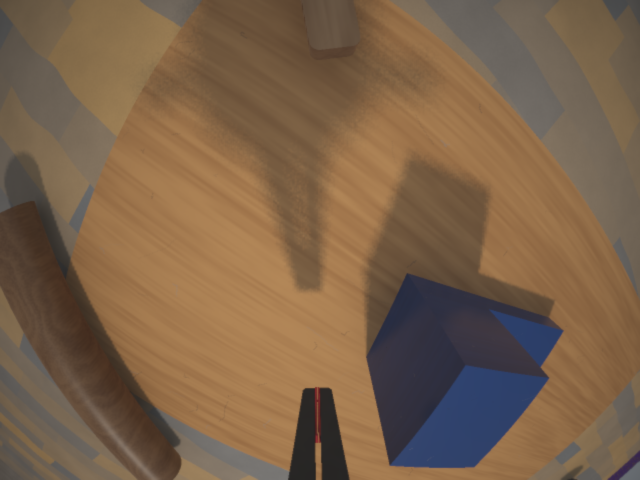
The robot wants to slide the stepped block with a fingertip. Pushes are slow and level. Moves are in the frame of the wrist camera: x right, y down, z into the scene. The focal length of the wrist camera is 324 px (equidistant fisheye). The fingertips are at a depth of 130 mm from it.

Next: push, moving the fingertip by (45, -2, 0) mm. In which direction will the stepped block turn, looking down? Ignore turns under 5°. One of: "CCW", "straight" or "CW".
straight

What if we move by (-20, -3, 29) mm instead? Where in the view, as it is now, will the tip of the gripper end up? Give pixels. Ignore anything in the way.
(278, 361)

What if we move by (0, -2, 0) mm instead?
(317, 387)

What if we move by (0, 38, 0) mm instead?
(317, 457)

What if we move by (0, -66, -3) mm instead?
(317, 237)

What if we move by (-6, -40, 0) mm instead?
(302, 303)
